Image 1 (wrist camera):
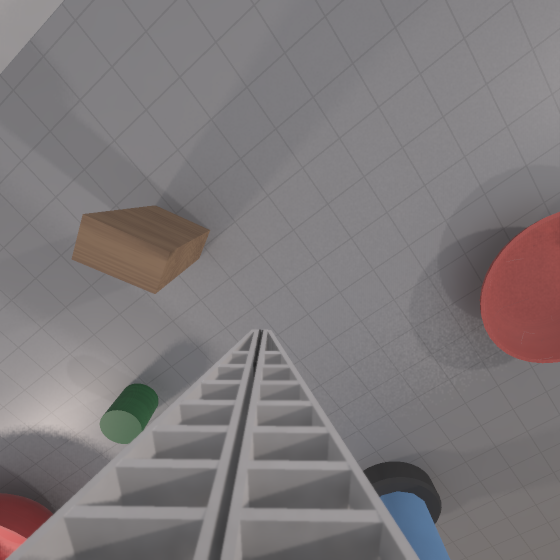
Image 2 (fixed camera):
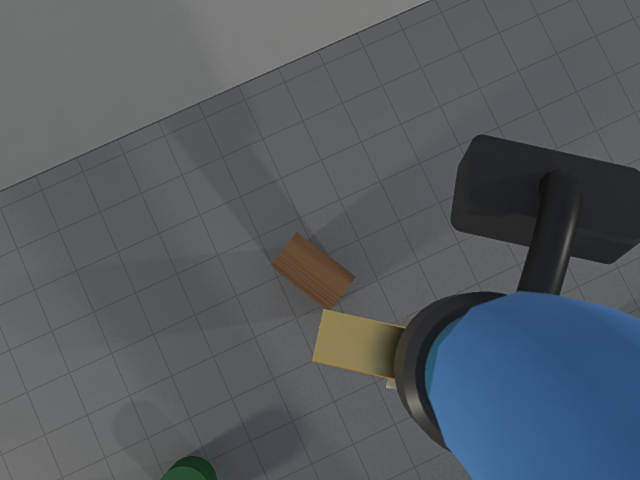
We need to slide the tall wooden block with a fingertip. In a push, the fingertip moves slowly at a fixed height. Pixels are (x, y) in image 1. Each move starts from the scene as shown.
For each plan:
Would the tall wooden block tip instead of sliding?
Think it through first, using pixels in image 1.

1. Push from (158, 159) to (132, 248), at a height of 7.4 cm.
Center of mass: (155, 241)
The push is 7.4 cm up, and the edge of the base is 1.3 cm past the center of mass.
Tipping takes table friction over about 0.2, and most tables have more.
Answer: Yes

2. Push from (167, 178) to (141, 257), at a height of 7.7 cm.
Center of mass: (155, 241)
The push is 7.7 cm up, and the edge of the base is 1.4 cm past the center of mass.
Tipping takes table friction over about 0.2, and most tables have more.
Answer: Yes
